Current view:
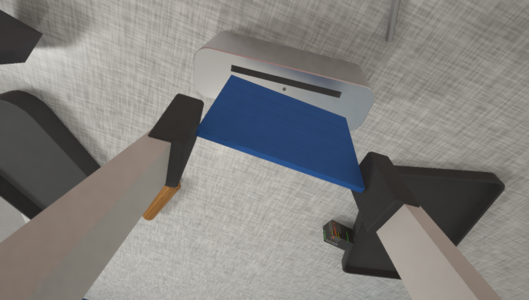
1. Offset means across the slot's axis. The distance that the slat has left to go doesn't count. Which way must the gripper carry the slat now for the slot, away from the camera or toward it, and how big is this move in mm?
Toward the camera, 2.1 mm.
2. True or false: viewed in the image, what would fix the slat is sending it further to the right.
False
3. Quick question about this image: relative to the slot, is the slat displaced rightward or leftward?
It's displaced rightward.
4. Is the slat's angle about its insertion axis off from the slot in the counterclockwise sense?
No.
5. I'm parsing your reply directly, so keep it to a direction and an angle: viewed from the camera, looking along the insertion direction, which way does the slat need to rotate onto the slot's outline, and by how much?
counterclockwise 7°
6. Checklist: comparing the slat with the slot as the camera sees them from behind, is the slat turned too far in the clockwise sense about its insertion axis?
Yes
